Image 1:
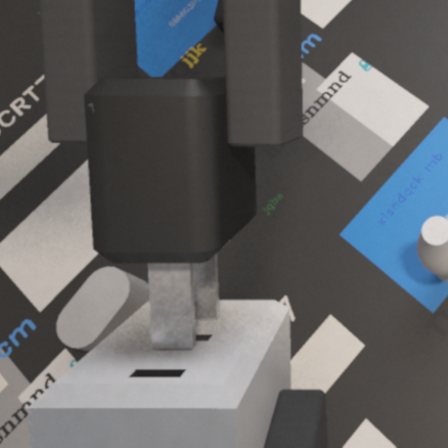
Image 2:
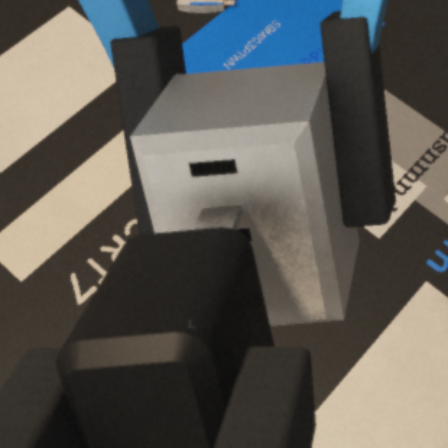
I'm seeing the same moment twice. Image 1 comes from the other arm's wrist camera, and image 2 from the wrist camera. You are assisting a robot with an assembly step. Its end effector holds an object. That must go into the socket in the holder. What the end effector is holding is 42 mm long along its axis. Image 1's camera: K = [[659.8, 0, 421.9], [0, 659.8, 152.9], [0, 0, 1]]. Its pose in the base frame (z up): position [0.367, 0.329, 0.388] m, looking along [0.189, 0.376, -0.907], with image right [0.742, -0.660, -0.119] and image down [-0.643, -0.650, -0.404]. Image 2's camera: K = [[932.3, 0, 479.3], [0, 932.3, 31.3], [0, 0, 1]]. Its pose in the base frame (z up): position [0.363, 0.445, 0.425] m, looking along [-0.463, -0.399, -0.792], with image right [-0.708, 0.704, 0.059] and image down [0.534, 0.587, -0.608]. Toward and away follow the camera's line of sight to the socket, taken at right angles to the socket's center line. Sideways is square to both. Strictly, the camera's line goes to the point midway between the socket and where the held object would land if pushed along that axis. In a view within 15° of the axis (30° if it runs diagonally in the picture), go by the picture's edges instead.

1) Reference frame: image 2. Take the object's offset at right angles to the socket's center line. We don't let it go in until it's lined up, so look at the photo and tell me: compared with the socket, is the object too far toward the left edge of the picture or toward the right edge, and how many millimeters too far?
Toward the right edge, 4.1 mm

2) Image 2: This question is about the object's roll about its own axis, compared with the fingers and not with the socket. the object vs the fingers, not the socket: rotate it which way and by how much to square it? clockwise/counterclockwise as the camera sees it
clockwise, 6°

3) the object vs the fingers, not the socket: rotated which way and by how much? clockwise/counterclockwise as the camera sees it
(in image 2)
counterclockwise, 6°

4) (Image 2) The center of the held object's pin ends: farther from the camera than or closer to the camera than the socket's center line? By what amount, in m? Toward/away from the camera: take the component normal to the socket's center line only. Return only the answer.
farther, 0.0062 m

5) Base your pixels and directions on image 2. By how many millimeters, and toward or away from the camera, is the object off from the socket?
6.2 mm away from the camera.
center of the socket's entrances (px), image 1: (173, 354)
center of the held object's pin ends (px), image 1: (187, 333)
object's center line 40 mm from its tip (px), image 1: (177, 90)
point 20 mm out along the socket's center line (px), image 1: (168, 227)
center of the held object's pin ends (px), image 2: (231, 243)
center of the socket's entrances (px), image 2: (220, 202)
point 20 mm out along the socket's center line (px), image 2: (185, 279)
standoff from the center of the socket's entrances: 0.0004 m
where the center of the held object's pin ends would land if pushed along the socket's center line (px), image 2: (231, 241)
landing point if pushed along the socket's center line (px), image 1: (187, 335)
